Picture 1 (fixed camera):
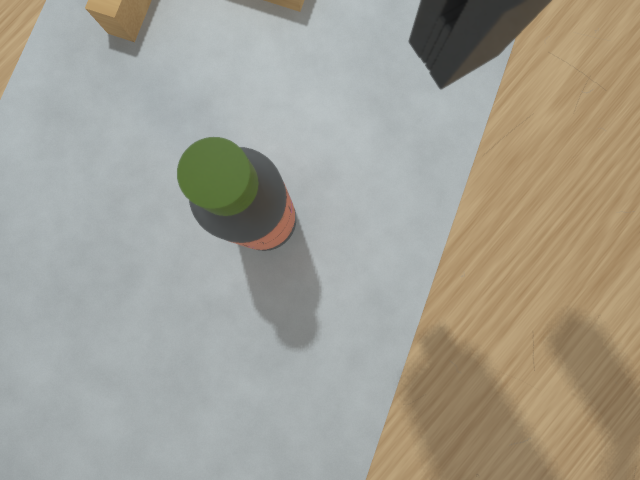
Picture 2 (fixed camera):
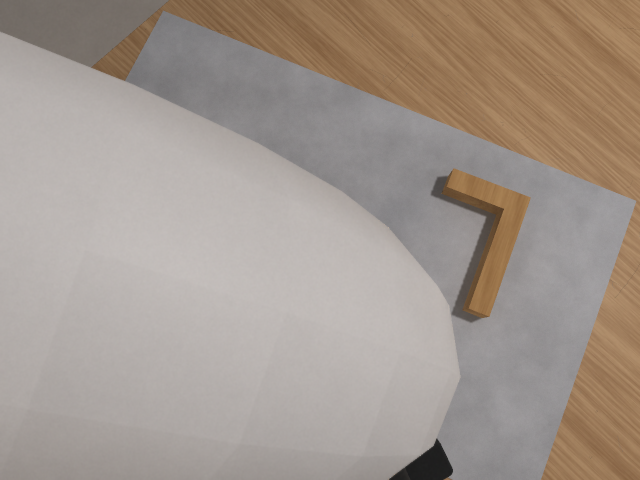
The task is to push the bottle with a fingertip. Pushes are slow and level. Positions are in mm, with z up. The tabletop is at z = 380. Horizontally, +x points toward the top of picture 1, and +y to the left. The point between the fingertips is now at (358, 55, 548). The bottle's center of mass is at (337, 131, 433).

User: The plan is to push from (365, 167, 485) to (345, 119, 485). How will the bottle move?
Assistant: It starts to tip over.
